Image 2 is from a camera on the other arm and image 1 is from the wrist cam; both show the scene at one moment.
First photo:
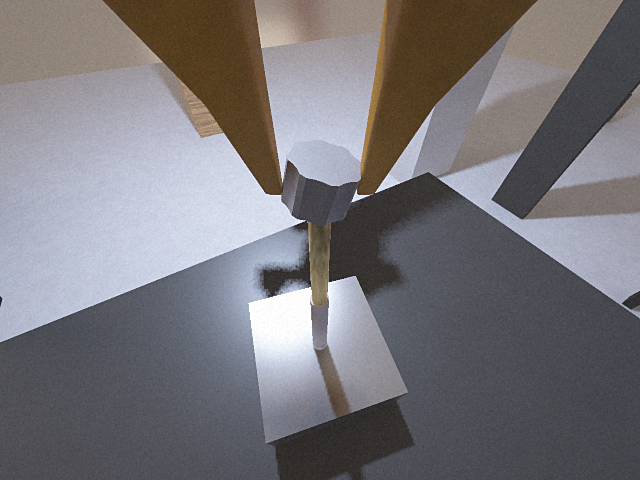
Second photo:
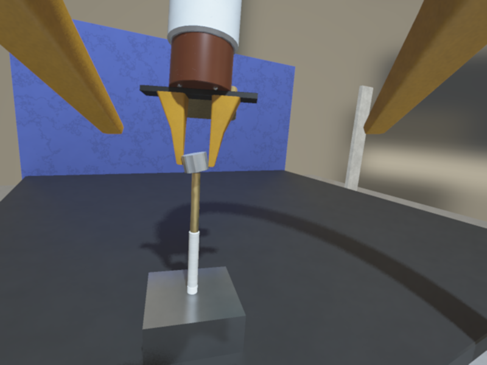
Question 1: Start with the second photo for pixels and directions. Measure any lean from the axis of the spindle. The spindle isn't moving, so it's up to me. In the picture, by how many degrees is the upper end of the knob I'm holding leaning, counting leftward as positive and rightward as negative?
13°

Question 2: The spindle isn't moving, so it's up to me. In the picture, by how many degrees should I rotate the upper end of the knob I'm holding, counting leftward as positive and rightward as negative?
-13°

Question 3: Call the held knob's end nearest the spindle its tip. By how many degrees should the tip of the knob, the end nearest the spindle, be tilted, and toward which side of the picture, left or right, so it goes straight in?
13° to the left

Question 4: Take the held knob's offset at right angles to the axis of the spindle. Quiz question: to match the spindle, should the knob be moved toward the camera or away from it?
Away from it

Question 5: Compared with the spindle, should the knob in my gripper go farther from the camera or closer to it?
It should go farther from the camera.

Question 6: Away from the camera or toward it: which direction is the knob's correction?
Away from the camera.

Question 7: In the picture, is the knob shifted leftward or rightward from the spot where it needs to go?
It's shifted rightward.

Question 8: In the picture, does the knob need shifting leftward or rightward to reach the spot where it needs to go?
It needs shifting leftward.
